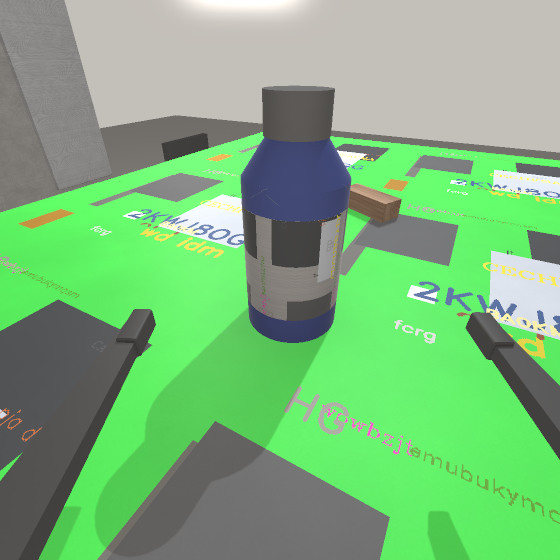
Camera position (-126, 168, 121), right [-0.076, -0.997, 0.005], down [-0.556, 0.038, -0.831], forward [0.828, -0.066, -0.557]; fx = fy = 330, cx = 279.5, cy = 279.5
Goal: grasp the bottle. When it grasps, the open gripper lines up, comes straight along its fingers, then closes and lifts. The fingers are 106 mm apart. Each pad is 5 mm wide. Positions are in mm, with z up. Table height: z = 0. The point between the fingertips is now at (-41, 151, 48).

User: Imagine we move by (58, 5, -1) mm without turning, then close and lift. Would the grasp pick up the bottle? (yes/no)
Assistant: yes

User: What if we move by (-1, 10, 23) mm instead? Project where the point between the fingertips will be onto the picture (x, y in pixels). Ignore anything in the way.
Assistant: (282, 261)

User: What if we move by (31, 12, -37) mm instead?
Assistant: (272, 335)
